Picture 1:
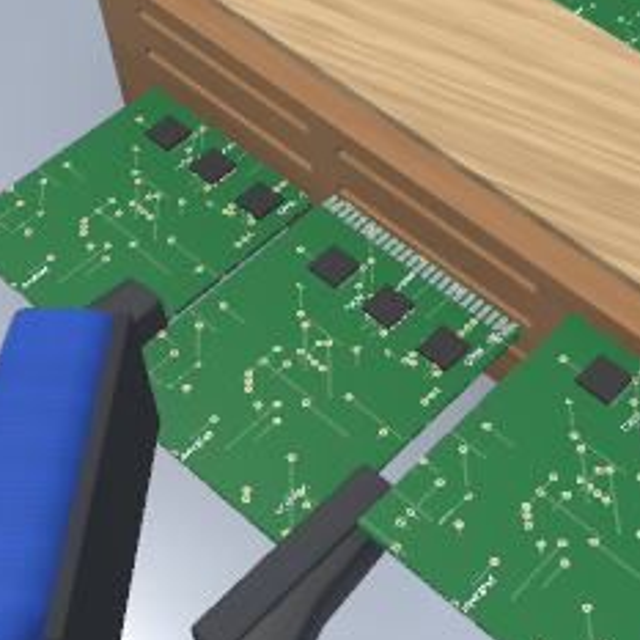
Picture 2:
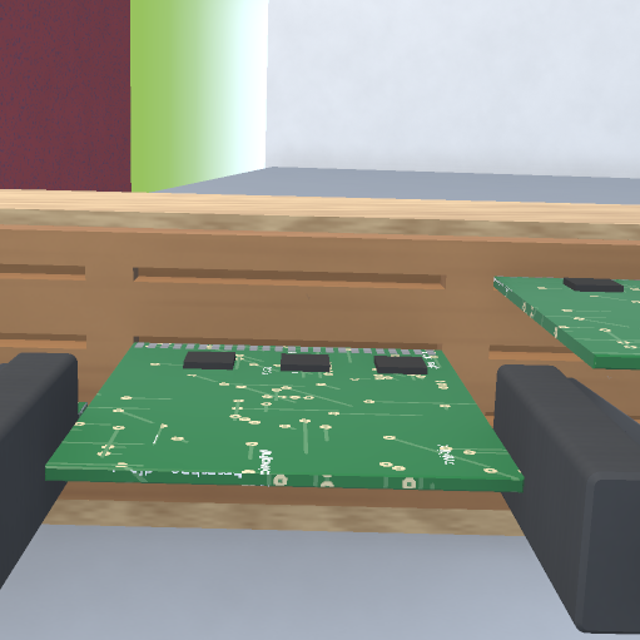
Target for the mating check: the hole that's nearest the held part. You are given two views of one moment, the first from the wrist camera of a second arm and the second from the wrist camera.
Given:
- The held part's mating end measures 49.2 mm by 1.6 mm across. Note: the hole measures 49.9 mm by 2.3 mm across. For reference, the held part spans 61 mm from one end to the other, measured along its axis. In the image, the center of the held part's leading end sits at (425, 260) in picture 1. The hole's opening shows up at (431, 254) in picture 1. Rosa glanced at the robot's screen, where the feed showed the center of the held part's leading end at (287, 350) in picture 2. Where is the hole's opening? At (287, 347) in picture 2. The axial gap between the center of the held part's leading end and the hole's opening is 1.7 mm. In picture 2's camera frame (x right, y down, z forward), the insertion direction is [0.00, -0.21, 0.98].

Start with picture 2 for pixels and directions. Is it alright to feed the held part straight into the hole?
Yes. It's lined up and straight, so push it straight in.
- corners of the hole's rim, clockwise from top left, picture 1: (338, 184), (531, 321), (530, 329), (338, 191)
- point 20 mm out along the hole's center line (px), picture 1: (360, 316)
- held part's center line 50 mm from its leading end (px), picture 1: (237, 426)
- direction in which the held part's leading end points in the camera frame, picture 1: [0.65, -0.61, 0.45]
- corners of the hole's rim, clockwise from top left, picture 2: (133, 336), (442, 343), (441, 357), (133, 350)
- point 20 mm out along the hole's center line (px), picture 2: (287, 376)
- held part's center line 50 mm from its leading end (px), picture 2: (285, 445)
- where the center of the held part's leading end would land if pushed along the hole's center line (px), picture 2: (287, 348)
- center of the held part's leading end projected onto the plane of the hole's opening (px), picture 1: (431, 255)
